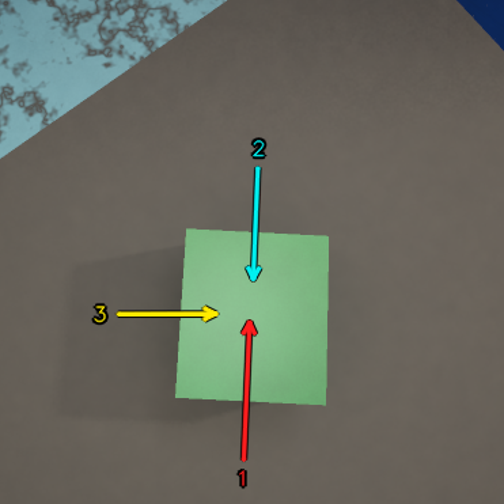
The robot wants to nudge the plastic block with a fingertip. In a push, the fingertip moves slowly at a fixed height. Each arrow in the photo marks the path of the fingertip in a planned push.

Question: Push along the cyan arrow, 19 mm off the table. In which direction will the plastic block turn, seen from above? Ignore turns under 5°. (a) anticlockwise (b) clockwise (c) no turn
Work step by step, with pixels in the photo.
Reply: The push goes from [257, 168] to [253, 278].
In the photo, it goes mostly down.
The center of mass is at [251, 315].
The push's line passes through the center of mass.
Pushing down, through the center of mass, slides it with almost no turn.
Answer: c
